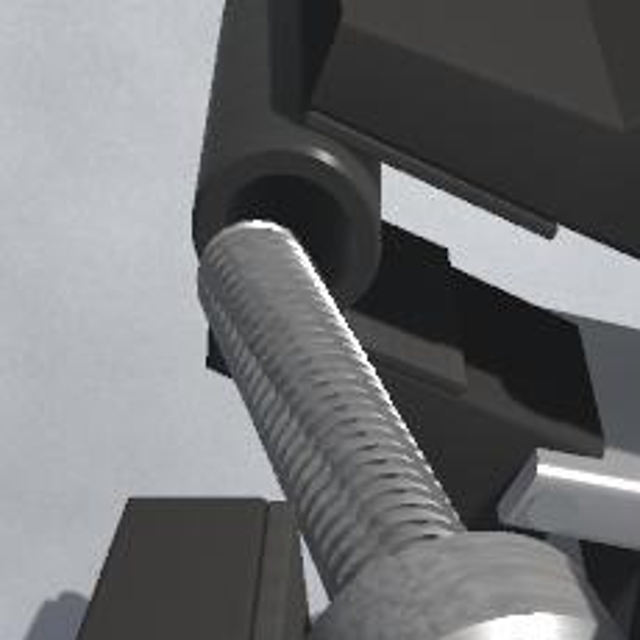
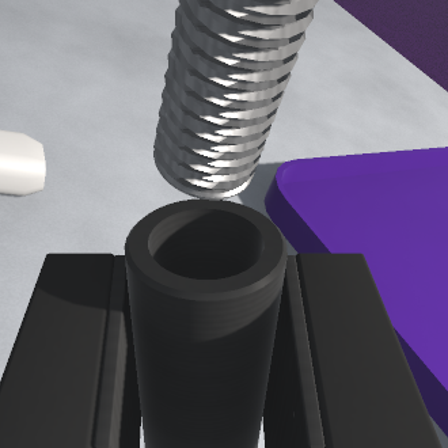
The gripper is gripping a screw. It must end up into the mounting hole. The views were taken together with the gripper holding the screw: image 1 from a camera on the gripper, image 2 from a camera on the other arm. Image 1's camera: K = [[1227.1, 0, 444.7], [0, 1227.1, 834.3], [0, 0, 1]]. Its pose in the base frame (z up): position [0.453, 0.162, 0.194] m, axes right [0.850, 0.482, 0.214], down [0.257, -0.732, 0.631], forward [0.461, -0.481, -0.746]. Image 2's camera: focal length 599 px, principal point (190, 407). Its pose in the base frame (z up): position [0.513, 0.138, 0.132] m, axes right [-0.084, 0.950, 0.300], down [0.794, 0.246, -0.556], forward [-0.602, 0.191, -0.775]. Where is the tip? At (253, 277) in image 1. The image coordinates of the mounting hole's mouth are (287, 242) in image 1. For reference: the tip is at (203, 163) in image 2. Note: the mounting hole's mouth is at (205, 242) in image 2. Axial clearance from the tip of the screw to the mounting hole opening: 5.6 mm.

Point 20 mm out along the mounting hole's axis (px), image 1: (275, 420)
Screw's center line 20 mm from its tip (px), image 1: (334, 440)
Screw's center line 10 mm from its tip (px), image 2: (237, 34)
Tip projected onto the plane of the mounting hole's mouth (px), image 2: (202, 226)
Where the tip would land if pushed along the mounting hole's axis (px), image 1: (257, 232)

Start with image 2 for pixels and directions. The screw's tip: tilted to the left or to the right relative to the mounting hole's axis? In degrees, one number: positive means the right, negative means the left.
-11

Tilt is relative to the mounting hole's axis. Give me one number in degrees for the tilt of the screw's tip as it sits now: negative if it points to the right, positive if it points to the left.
+11°

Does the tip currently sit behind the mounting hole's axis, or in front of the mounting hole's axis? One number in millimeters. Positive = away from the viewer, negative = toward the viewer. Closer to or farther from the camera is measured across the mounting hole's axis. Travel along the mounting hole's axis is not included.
2

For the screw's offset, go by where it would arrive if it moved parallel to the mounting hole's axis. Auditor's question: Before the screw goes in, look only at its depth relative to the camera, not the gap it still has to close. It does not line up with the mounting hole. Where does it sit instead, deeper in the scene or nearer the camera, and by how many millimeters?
Deeper in the scene, 2 mm

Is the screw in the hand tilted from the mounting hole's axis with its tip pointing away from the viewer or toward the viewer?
Away

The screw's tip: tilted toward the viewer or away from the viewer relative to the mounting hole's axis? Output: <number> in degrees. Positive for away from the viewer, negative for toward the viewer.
13

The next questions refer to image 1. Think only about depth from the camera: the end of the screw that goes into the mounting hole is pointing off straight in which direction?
Away from the camera

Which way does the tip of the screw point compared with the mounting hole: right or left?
Left
